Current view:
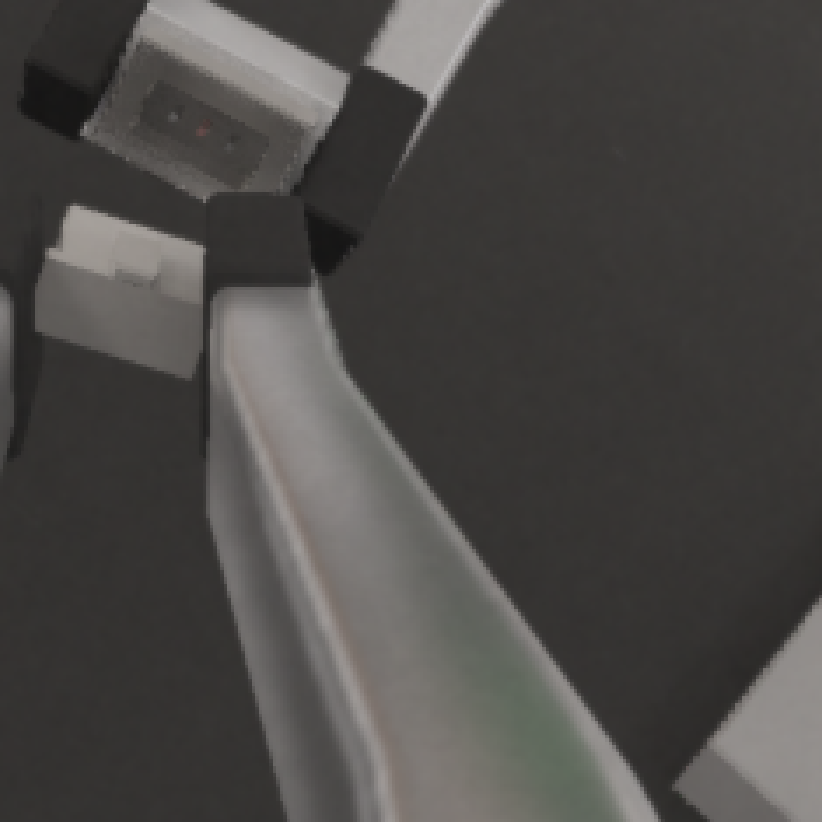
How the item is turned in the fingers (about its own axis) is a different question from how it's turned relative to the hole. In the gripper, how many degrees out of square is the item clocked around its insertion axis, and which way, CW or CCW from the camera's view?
18° CW

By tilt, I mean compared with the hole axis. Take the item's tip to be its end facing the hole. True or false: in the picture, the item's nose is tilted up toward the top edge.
True

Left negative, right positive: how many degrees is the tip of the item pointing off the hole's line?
-7°

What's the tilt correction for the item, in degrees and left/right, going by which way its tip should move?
7° right

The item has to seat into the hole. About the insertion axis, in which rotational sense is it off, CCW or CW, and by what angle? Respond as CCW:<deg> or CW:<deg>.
CCW:8

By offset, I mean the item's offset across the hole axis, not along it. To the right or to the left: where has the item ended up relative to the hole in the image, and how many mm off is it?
To the left, 3.0 mm

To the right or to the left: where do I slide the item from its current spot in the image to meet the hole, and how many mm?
To the right, 3.0 mm

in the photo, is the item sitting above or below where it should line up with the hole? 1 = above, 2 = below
2

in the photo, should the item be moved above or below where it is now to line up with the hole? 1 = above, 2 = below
1
